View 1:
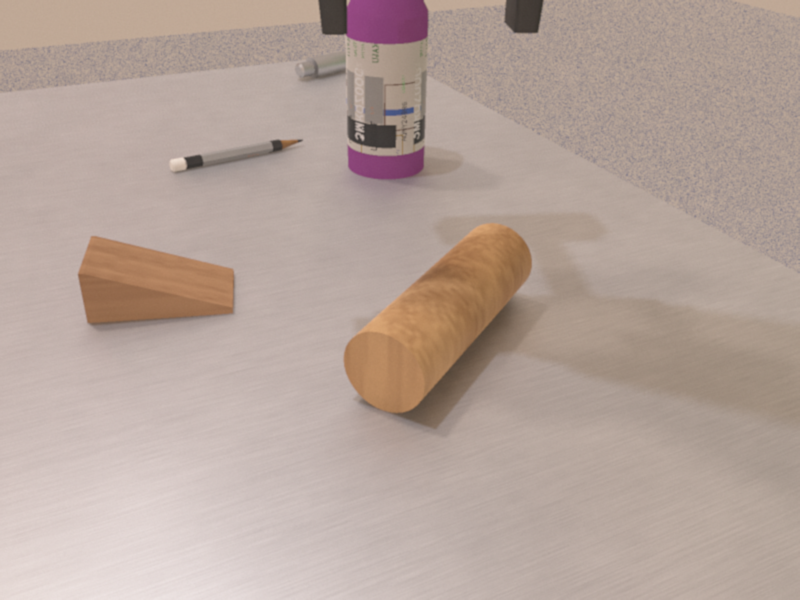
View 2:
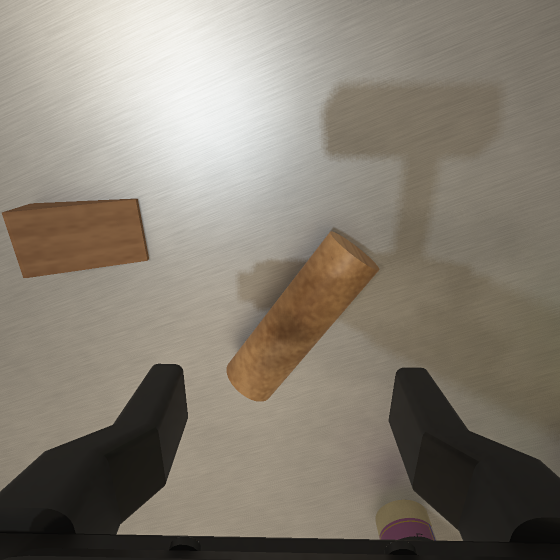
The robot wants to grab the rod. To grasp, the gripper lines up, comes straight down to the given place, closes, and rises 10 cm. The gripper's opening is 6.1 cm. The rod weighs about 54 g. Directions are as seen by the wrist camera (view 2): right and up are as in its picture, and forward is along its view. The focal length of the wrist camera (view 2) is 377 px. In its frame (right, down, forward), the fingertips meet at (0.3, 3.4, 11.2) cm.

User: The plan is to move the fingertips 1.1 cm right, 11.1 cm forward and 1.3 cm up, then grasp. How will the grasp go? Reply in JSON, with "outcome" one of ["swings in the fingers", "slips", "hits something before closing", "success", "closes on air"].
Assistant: {"outcome": "success"}

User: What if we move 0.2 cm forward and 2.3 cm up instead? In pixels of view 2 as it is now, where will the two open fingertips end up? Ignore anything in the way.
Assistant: (187, 317) and (389, 320)

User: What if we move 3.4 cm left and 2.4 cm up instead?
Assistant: (72, 314) and (277, 317)

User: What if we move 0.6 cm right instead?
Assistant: (206, 394) and (412, 397)

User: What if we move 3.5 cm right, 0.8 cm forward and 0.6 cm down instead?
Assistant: (301, 404) and (493, 408)
